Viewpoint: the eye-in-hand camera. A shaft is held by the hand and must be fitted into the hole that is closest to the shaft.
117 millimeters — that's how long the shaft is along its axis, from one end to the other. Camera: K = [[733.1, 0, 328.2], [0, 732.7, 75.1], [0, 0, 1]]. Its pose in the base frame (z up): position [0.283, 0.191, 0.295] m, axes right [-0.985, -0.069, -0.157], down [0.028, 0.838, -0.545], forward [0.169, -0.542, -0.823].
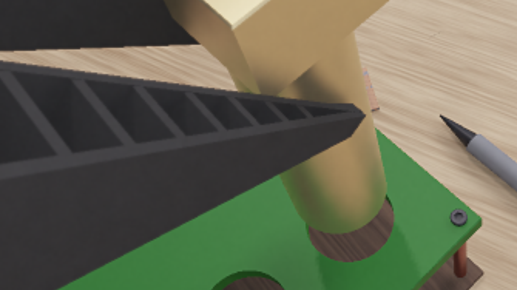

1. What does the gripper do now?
It's lined up and straight, so push it straight in.

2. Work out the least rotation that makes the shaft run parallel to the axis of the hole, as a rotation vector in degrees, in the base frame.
[0, 0, 0]

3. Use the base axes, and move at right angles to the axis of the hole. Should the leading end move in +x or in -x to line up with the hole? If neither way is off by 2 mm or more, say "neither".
neither

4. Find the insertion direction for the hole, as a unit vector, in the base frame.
[0.00, 0.00, -1.00]

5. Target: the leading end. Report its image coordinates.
(338, 188)

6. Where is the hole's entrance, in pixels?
(349, 218)

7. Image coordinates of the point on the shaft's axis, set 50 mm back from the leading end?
(311, 108)

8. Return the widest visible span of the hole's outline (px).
90 px

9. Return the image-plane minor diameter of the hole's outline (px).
83 px

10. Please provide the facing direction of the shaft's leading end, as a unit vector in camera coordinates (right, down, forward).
[0.16, 0.55, 0.82]

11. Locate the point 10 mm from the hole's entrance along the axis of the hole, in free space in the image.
(345, 206)

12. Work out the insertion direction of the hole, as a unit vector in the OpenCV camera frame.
[0.16, 0.55, 0.82]

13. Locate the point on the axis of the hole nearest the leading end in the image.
(339, 188)

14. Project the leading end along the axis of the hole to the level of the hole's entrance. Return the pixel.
(349, 218)

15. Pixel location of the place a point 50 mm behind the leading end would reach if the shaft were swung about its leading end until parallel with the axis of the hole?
(311, 108)
